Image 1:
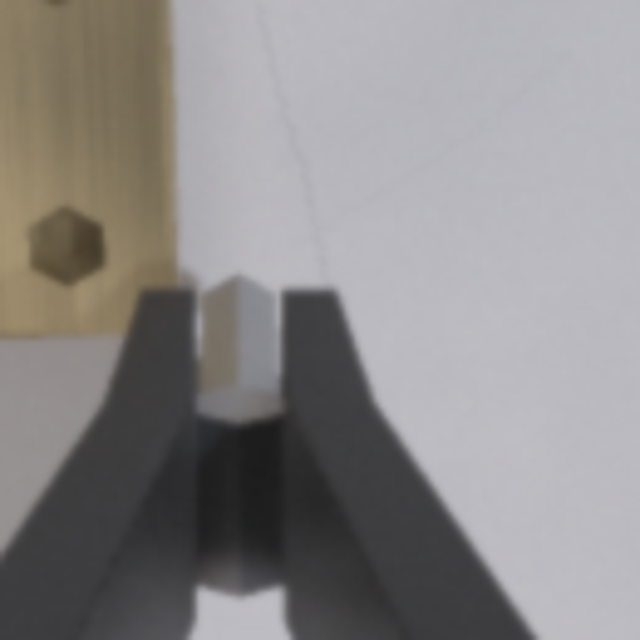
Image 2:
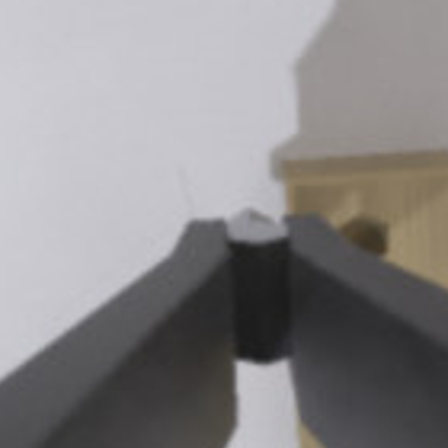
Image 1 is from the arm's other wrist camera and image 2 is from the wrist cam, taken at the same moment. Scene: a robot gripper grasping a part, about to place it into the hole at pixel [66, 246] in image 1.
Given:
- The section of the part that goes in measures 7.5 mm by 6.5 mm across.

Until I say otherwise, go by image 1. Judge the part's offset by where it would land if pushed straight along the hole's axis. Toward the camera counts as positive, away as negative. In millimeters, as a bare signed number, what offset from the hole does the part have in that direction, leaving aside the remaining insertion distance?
-2.1

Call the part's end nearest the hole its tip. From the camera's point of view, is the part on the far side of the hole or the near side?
The far side

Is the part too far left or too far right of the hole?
right

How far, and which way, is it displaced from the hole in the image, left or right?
16.3 mm right

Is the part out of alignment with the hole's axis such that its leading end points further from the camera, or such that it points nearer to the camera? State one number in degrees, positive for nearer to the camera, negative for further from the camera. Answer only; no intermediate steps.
0
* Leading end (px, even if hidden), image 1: (238, 310)
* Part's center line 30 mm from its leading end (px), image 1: (239, 443)
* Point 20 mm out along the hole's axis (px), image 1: (48, 323)
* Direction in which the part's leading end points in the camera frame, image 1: [-0.01, -0.31, 0.95]
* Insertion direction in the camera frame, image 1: [-0.01, -0.32, 0.95]
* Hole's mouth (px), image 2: (363, 240)
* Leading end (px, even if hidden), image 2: (249, 232)
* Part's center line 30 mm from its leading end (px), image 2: (261, 318)
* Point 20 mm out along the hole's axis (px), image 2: (383, 291)
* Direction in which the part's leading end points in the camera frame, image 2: [0.06, -0.27, 0.96]
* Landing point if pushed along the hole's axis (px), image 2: (246, 218)
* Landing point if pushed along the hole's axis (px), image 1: (238, 287)

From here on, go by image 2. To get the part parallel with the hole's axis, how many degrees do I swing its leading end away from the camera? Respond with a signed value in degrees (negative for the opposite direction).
0
